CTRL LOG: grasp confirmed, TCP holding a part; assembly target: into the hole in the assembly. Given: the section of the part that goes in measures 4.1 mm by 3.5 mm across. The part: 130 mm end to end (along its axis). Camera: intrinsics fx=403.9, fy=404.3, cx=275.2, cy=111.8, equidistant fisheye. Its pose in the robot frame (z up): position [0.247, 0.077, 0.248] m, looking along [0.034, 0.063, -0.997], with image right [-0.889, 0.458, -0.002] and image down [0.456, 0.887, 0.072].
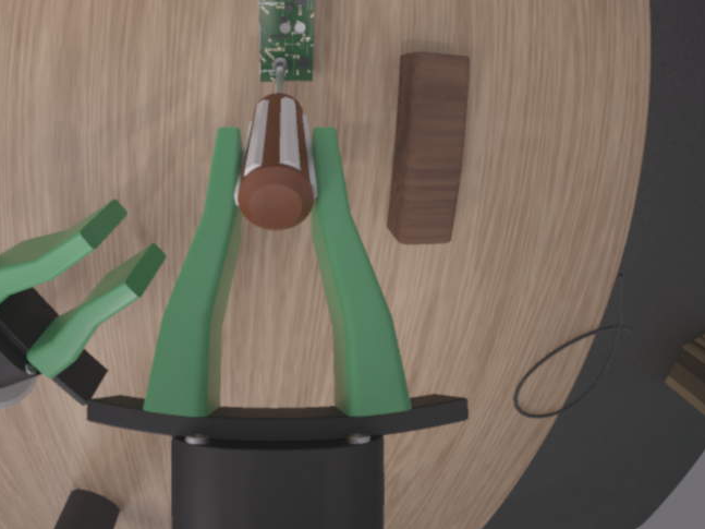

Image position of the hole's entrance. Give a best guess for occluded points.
(280, 65)

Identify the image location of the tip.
(280, 69)

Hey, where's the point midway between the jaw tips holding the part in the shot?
(276, 146)

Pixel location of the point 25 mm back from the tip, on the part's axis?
(279, 82)

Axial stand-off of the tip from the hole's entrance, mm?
Unclear when looking along the axis: roughly 0 to 8 mm. A look from the side would help.

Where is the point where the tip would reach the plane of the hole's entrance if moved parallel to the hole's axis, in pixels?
(280, 67)

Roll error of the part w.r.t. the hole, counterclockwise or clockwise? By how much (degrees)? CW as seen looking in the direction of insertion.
Unclear from this view: somewhere between 14° clockwise and 22° counterclockwise. A closer look or another angle would help.

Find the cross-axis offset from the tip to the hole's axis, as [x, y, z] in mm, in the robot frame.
[-0.5, -1.1, 0.4]

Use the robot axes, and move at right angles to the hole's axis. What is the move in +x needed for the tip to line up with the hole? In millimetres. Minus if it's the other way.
-0.5

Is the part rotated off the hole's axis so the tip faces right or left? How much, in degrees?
1° right

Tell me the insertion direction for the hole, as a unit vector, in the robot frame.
[-0.13, -0.25, -0.96]

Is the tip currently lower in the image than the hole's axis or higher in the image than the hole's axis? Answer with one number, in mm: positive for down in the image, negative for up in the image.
1.3
